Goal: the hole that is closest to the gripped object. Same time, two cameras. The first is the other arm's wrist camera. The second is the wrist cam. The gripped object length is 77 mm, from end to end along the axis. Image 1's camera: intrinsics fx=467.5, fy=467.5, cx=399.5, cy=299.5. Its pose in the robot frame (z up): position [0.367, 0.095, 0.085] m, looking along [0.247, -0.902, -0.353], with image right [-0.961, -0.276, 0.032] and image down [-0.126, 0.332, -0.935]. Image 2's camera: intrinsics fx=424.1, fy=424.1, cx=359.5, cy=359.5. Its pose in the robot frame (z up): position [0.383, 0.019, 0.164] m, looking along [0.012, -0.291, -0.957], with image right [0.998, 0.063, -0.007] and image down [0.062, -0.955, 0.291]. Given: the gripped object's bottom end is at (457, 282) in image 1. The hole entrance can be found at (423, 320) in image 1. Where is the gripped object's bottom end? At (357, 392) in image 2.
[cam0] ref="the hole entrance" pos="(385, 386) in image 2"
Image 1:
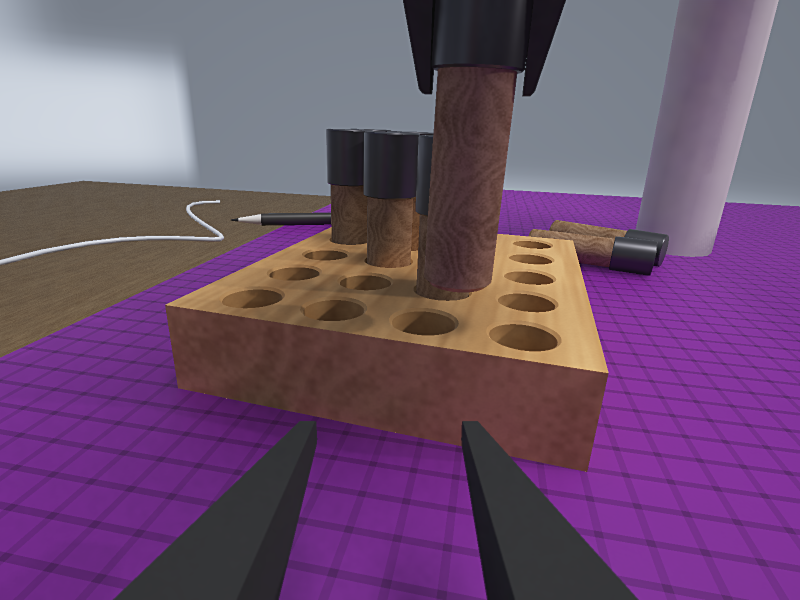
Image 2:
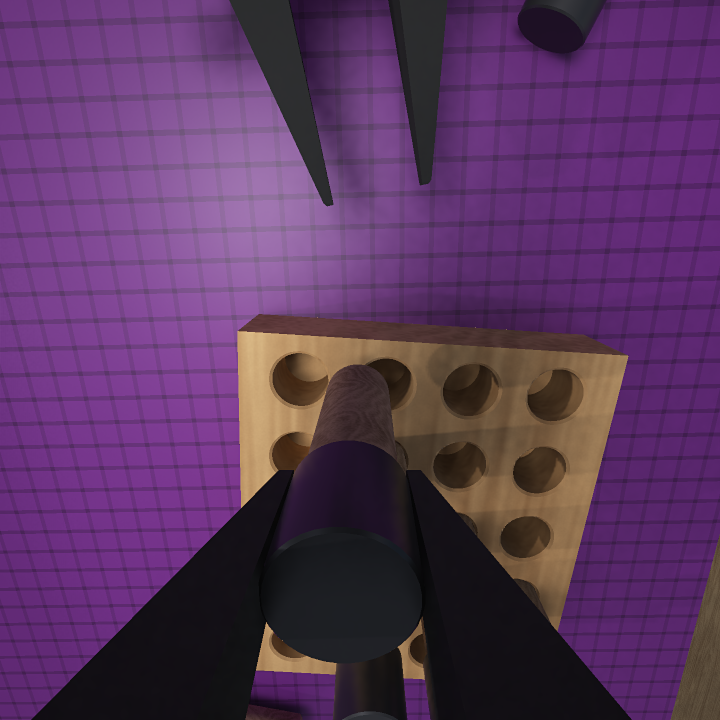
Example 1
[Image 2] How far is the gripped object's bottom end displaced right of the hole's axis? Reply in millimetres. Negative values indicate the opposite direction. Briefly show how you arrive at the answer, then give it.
Tip at (357, 392), hole at (385, 386)
Gap along the axis ≈ 14.1 mm
Pushed straight in, it lands at (358, 377)
Its miss has a component of 26.8 px left
Scale that way ≈ 2.97 px/mm
Offset = 26.8 / 2.97 = 9.0 mm
So: -9.0

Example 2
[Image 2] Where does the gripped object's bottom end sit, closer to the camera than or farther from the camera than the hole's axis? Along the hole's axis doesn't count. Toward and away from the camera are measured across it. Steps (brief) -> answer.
Image 2: tip at (357, 392), hole at (385, 386)
Image 1: tip at (457, 282), hole at (423, 320)
Let g be the gap along the axis, d the offset away from image 2's camera, and s the offset to the right in image 2
s ≈ -9.0 mm
In image 2 it looks 0.7 mm out along the axis: 0.35 g + 0.93 d + 0.08 s = 0.7
In image 1 it looks 11.2 mm out along the axis: 0.92 g + 0.39 d + 0.03 s = 11.2
Solving: g = 14.1 mm, d = -3.8 mm
So: Closer

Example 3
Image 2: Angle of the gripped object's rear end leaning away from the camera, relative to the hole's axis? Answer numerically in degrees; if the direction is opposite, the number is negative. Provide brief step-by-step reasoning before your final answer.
If it were straight, the gripped object would be seen about 21° from end-on
It's seen about 20° from end-on
Its rear end leans 21 - 20 = 1° closer to the camera, so its tip points farther from the camera
So: -1

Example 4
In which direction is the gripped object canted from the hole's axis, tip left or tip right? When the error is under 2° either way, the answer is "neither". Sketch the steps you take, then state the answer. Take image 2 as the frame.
Tip at (357, 392)
50 mm back along its center line: (350, 483)
If it were straight, that would be at (354, 487)
The difference has a component of 4.0 px left
At about 5.24 px/mm, that's 4.0 / 5.24 = 0.8 mm
Its rear end leans asin(0.8 / 50) = 1° that way, so its tip points right
So: neither
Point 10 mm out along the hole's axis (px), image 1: (425, 289)
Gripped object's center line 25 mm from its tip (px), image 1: (465, 191)
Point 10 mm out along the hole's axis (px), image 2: (387, 397)
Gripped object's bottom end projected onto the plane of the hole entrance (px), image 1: (453, 328)
